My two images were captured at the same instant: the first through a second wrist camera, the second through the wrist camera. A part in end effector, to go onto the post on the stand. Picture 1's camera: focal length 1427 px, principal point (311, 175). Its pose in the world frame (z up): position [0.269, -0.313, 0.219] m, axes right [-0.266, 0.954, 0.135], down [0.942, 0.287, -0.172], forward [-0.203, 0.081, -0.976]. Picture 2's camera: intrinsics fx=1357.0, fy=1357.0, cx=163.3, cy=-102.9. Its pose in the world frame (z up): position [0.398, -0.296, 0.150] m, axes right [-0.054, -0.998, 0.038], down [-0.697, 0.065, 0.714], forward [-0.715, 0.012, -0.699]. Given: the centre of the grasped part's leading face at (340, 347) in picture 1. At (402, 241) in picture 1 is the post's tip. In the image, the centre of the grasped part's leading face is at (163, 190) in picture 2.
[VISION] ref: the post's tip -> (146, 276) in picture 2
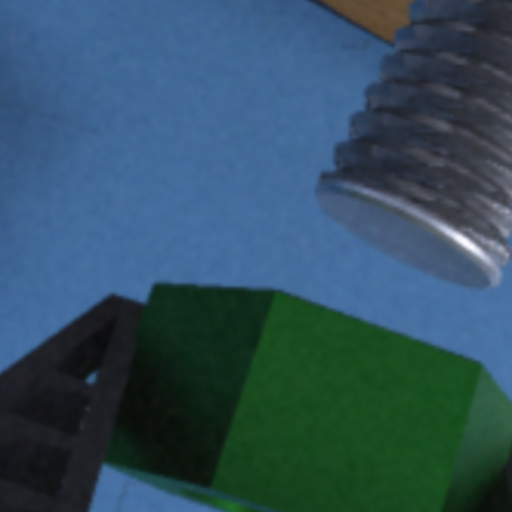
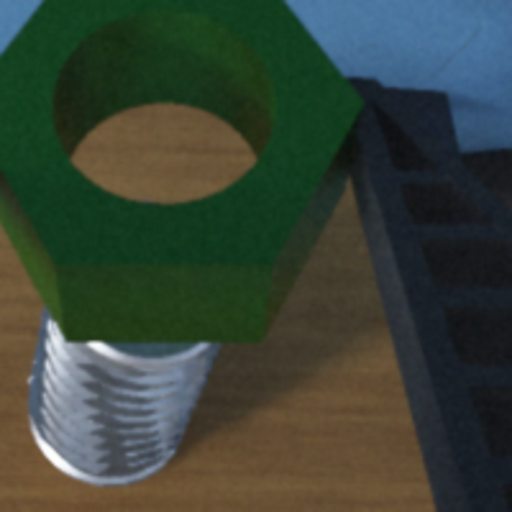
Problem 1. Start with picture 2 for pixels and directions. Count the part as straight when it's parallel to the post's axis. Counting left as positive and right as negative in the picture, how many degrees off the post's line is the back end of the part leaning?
7.7°
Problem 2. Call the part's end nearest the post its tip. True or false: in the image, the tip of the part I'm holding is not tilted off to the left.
True
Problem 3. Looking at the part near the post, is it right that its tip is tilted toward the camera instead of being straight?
No
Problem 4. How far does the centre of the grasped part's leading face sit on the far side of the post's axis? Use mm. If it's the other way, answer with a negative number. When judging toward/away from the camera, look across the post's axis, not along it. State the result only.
4.3
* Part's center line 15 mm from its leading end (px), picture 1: (299, 476)
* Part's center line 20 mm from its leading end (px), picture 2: (163, 104)
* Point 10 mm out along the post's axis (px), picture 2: (158, 235)
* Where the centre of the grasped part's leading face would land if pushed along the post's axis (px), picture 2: (147, 246)
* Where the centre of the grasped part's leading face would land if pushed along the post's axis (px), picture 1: (392, 245)
